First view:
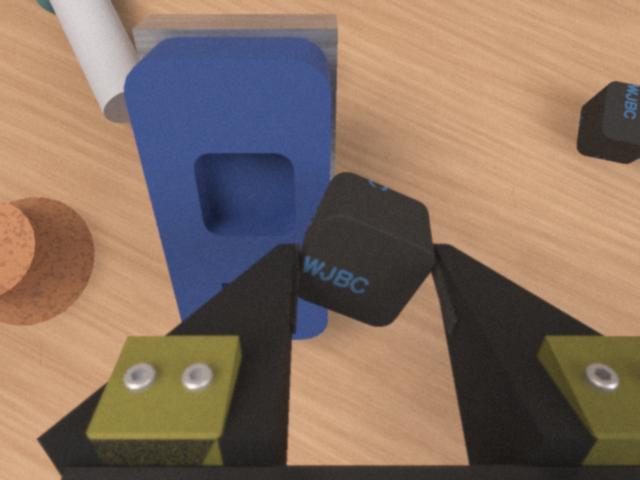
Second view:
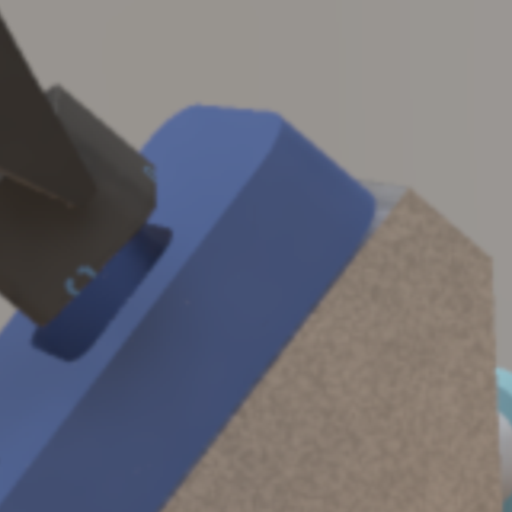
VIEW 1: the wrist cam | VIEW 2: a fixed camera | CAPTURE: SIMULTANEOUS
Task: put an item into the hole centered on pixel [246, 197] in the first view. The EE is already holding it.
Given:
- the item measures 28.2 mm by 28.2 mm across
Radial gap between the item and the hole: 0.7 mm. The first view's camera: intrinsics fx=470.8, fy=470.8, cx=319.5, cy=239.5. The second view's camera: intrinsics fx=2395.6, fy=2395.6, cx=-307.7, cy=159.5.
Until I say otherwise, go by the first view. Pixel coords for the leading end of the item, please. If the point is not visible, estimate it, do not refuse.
[364, 227]
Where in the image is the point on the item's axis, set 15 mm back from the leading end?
[361, 260]
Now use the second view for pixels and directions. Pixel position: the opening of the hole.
[100, 289]
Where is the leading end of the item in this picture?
[98, 245]
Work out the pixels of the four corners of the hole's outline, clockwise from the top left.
[121, 216], [181, 230], [77, 366], [23, 343]
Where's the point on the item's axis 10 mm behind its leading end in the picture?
[51, 206]
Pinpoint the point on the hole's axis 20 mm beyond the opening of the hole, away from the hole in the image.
[16, 219]
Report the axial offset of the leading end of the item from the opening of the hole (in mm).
16.9
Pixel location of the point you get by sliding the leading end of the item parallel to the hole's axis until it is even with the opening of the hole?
[174, 309]
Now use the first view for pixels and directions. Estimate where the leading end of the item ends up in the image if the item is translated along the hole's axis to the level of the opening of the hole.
[359, 195]
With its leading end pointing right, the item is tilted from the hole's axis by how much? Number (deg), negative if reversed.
7
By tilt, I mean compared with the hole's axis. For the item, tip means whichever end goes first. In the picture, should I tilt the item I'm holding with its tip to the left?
Yes
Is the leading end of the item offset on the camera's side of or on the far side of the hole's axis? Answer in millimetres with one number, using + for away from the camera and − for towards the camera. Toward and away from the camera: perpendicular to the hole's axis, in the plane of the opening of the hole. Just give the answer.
-3.0
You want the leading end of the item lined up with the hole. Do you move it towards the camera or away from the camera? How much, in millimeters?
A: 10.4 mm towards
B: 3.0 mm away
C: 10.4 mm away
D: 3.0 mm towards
B
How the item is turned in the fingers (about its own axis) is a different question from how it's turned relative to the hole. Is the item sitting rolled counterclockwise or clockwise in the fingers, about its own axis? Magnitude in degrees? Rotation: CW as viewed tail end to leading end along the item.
22° clockwise
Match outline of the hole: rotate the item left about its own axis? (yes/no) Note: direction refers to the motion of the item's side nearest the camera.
Yes
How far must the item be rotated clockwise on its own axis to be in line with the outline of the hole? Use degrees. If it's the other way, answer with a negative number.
-22
